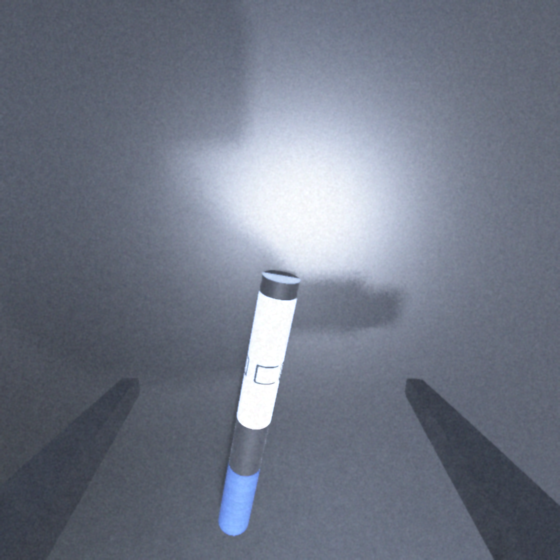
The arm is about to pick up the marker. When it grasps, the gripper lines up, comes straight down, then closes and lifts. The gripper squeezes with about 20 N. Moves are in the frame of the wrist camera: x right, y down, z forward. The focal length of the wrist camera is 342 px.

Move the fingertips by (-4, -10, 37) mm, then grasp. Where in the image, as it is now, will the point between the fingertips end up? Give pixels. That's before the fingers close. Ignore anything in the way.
(266, 337)

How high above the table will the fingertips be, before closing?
7 mm

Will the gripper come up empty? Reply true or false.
false

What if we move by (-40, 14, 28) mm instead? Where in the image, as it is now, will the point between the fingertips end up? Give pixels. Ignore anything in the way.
(178, 398)

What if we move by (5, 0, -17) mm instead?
(290, 402)

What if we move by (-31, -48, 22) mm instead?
(195, 247)

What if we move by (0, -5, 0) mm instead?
(273, 370)

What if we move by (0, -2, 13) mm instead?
(274, 368)

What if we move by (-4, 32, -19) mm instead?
(256, 521)
